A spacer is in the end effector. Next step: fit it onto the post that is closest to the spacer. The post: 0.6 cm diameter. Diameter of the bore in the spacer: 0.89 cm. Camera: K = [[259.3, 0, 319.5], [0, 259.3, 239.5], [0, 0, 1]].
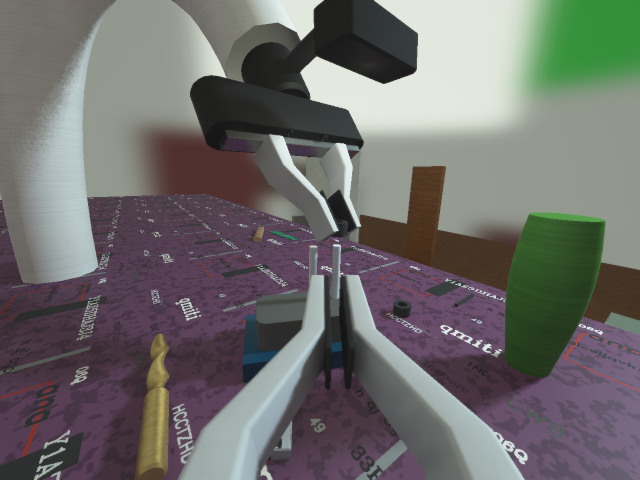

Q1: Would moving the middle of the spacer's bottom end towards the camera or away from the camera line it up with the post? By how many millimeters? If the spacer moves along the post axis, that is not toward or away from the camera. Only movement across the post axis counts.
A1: Hard to tell from this view: probably between 4 mm towards and 8 mm away. A closer look or another angle would help.
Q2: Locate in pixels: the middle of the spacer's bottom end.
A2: (336, 234)
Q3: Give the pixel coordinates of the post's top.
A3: (336, 245)
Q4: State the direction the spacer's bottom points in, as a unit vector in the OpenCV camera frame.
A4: [-0.02, 0.97, 0.25]
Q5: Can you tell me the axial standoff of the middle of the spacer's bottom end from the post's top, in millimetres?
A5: 8
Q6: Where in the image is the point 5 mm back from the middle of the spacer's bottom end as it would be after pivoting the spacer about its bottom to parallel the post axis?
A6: (336, 228)
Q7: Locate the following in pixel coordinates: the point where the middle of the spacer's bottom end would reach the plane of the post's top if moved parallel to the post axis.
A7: (336, 245)
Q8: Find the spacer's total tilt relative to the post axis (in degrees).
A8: 0.1
